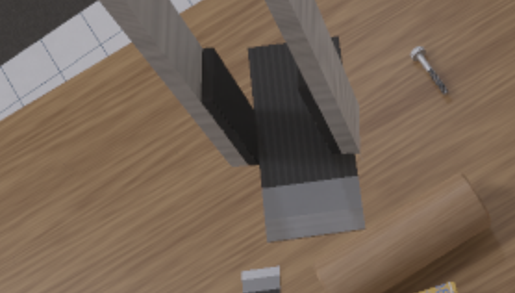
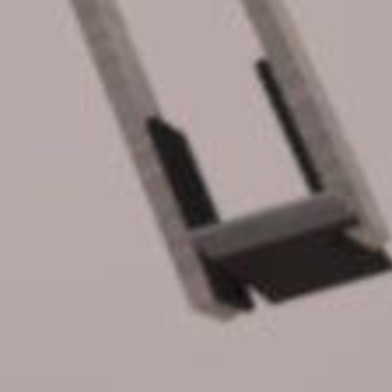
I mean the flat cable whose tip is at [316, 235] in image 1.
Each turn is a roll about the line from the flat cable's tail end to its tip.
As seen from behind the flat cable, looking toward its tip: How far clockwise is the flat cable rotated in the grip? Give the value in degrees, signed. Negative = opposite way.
-8
